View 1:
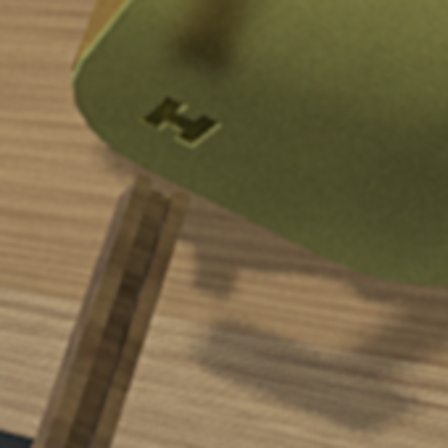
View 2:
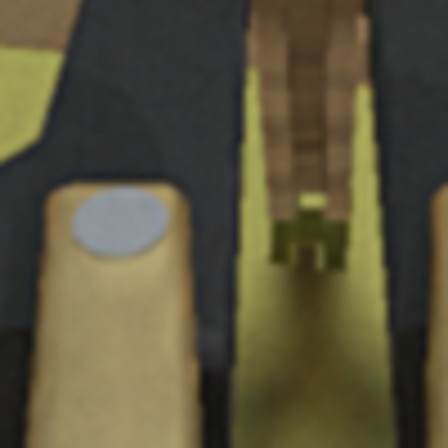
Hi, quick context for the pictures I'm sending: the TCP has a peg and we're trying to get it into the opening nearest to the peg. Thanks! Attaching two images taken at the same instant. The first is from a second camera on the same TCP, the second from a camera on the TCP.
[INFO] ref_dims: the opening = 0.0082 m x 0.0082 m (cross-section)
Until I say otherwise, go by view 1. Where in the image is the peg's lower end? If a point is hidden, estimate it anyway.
(154, 195)
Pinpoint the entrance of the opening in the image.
(180, 122)
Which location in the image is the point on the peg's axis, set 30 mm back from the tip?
(89, 391)
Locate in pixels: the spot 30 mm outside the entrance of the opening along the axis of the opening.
(115, 313)
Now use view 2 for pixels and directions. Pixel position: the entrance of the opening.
(310, 224)
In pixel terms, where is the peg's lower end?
(308, 179)
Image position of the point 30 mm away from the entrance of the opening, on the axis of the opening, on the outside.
(307, 118)
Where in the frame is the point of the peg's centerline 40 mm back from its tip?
(306, 22)
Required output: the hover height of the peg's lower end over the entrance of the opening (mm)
11 mm
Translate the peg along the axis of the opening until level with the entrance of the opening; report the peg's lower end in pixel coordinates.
(309, 216)
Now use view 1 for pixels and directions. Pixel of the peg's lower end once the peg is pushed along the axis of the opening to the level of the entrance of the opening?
(178, 125)
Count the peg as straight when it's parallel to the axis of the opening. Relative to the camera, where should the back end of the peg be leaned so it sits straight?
Away from the camera
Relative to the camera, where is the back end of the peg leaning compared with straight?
Toward the camera
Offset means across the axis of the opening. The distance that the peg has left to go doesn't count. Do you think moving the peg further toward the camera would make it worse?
No
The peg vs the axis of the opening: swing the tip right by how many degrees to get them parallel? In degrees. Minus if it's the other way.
0
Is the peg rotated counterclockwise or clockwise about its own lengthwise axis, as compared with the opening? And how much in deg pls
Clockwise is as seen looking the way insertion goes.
counterclockwise, 6°
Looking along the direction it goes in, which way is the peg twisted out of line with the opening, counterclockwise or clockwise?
It's twisted 6° counterclockwise out of line.
